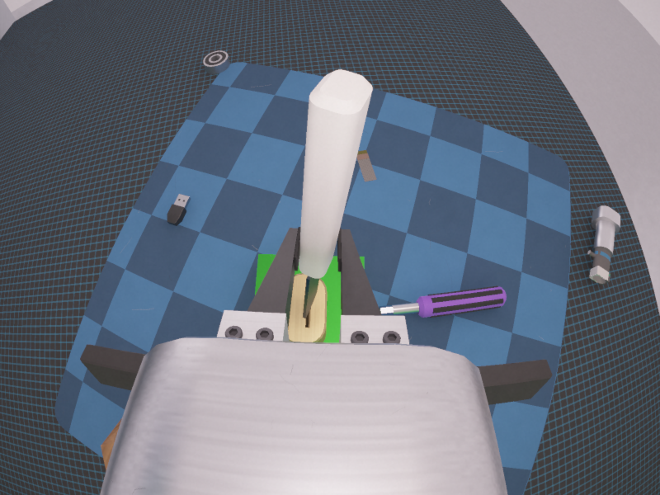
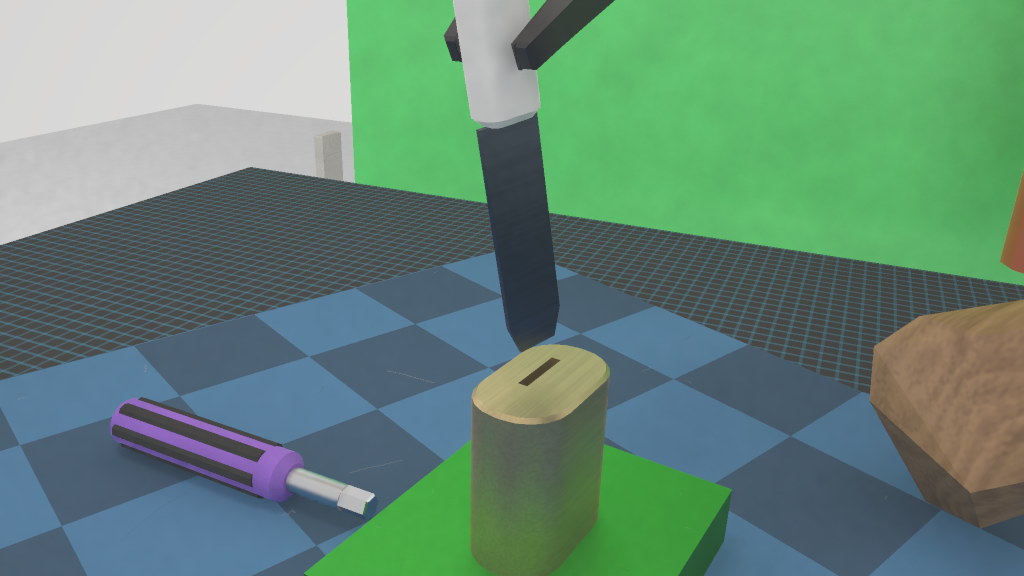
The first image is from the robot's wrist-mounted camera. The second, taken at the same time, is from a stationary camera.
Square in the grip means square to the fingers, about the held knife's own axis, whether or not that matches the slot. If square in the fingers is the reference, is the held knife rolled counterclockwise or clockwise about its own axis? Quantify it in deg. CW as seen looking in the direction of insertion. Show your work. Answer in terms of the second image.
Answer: Across its leading end, its midline runs from [520, 352] to [553, 334]
Square in the fingers, that would run from [526, 354] to [547, 332]
So it's rolled about 20° clockwise
Answer: clockwise, 20 degrees

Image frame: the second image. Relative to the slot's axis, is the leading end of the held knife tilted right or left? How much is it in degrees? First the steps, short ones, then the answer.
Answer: Leading end at [537, 343]
50 mm back along its center line: [512, 159]
If it were straight, that would be at [545, 152]
The difference has a component of 32.7 px left
At about 4.28 px/mm, that's 32.7 / 4.28 = 7.6 mm
Its top leans asin(7.6 / 50) = 9° that way, so its leading end points right
Answer: right, 9 degrees

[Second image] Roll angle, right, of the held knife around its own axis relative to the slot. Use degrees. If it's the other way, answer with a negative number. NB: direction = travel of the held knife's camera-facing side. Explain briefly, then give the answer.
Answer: Across its leading end, its midline runs from [520, 352] to [553, 334]
Matched to the slot, that would run from [526, 354] to [547, 332]
So it's rolled about 21° left
Answer: -21

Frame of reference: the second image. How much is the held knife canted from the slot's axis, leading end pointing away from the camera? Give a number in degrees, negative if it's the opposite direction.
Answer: 6

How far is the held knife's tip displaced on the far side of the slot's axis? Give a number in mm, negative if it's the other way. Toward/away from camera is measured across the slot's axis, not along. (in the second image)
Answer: -0.1

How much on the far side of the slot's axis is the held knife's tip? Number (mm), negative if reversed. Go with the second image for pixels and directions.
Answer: -0.1
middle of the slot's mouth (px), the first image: [308, 312]
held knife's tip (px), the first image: [309, 309]
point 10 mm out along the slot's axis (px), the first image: [307, 310]
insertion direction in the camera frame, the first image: [-0.01, 0.35, 0.94]
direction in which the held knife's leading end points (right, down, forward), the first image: [-0.10, 0.49, 0.87]
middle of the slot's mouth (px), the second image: [539, 371]
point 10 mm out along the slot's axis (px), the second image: [541, 337]
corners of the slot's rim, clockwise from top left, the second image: [517, 383], [551, 357], [560, 360], [527, 386]
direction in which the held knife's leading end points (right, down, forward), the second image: [0.13, 0.88, 0.46]
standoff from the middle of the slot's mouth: 8.2 mm
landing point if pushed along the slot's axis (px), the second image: [536, 371]
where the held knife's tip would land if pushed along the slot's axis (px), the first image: [309, 311]

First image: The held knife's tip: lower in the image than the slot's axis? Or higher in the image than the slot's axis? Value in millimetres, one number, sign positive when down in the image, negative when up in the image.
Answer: -0.6

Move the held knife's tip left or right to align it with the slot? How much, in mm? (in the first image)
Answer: left, 0.9 mm
